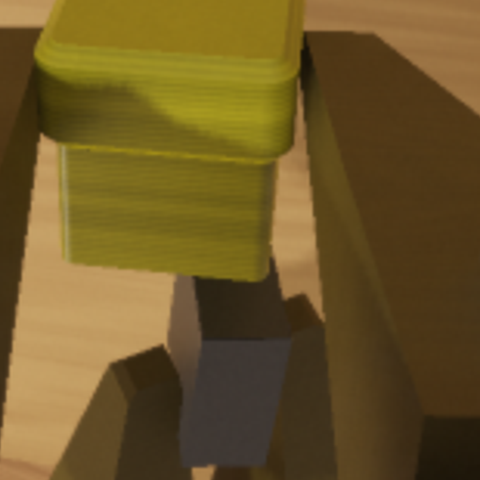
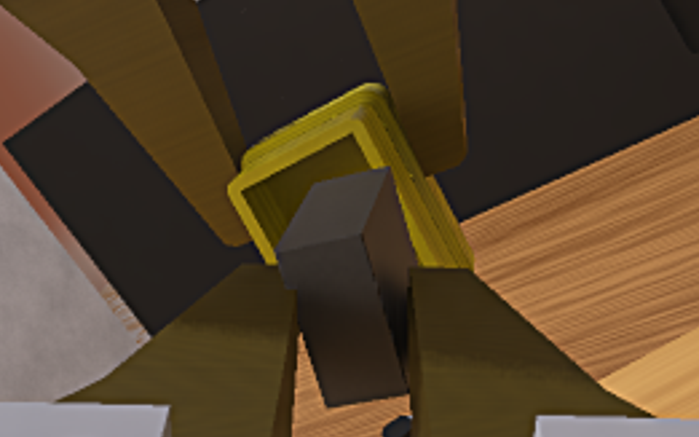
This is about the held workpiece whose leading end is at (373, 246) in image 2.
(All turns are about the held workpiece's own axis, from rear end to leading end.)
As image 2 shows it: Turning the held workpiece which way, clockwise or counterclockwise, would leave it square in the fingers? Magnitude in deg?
Clockwise, 17°
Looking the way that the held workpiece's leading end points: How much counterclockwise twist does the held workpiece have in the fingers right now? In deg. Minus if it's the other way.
17
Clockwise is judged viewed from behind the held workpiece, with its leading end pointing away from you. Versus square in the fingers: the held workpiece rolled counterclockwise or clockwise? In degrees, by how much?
Counterclockwise, 17°
